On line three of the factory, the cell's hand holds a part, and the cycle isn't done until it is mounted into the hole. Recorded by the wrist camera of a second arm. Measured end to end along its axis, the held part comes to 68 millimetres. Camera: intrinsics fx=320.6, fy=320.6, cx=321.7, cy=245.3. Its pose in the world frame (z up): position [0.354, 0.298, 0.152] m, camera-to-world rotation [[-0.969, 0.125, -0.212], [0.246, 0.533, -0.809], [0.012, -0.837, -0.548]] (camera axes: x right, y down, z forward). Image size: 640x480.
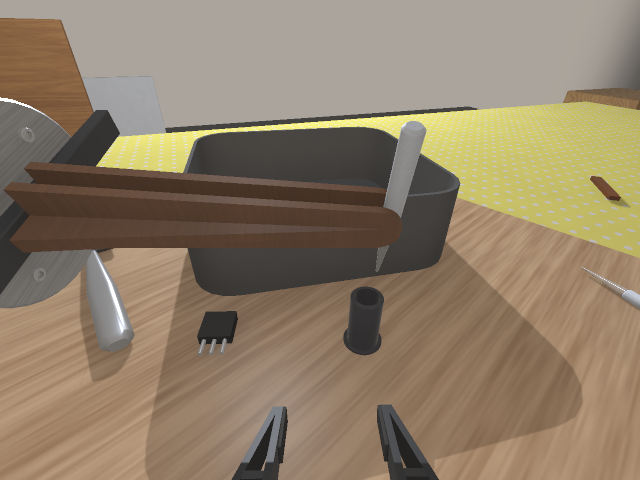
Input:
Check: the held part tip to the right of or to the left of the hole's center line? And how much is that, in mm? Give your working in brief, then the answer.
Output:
Tip at (376, 271), hole at (367, 296)
Gap along the axis ≈ 17.4 mm
Pushed straight in, it lands at (372, 301)
Its miss has a component of 6.0 px to the right
Scale that way ≈ 2.21 px/mm
Offset = 6.0 / 2.21 = 2.7 mm
Answer: Right, 2.7 mm
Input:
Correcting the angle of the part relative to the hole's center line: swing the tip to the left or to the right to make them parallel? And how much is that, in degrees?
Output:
Right, 4°
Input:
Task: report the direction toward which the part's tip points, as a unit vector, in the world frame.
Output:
[-0.08, -0.31, -0.95]
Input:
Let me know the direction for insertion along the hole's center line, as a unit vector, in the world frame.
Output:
[0.00, 0.00, -1.00]
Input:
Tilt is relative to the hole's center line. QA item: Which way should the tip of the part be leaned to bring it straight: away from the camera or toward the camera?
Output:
The tip should be leaned 18° toward the camera.
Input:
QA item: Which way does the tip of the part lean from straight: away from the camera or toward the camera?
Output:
The tip leans 18° away from the camera.
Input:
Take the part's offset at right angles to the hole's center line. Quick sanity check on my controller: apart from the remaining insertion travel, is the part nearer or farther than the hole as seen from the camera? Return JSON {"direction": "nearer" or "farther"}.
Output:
{"direction": "nearer"}
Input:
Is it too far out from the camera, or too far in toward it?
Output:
Too far in toward the camera, 2.5 mm.
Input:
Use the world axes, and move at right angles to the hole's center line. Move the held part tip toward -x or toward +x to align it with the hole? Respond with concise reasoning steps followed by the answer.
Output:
Move to the right ≈ -2.7 mm, along [-0.90, 0.44, 0.00]
Move further from the camera ≈ 2.5 mm, along [-0.44, -0.90, 0.00]
x: -2.7 × -0.9 + 2.5 × -0.44 = 1.3 mm
Answer: +x
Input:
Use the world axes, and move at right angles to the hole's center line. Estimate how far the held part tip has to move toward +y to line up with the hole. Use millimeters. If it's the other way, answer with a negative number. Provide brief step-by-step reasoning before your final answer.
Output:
Move to the right ≈ -2.7 mm, along [-0.90, 0.44, 0.00]
Move further from the camera ≈ 2.5 mm, along [-0.44, -0.90, 0.00]
y: -2.7 × 0.44 + 2.5 × -0.9 = -3.4 mm
Answer: -3.4
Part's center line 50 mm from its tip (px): (400, 179)
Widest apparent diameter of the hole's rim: 25 px
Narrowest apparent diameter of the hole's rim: 17 px
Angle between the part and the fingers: 90°
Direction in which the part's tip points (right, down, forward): [-0.01, 0.62, 0.79]
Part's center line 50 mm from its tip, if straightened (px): (392, 154)
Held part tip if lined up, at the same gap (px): (370, 266)
